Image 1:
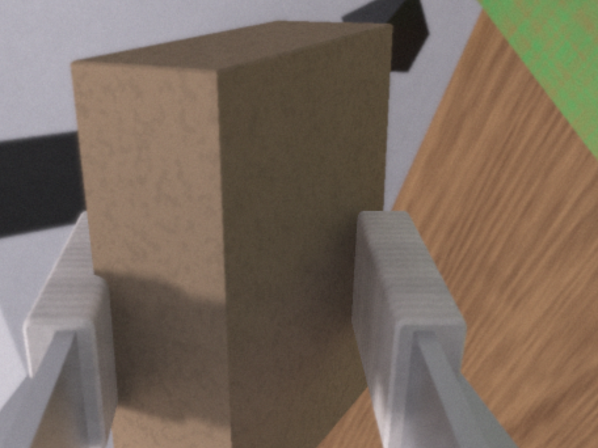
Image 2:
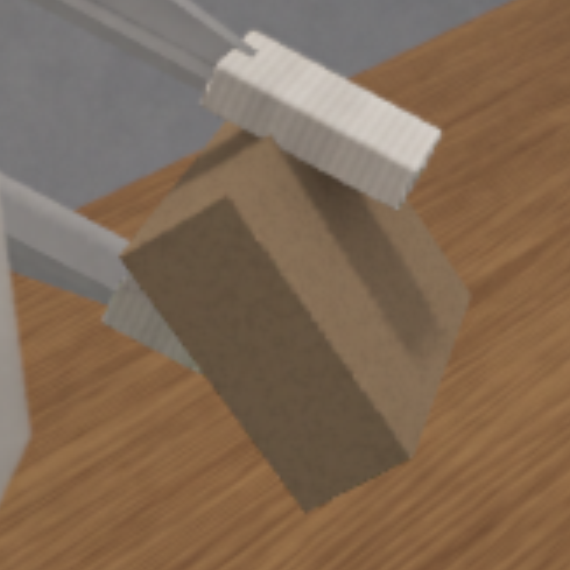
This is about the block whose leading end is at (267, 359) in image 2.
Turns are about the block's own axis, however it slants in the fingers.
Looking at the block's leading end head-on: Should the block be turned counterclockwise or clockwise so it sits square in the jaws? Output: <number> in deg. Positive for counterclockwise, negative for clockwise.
31
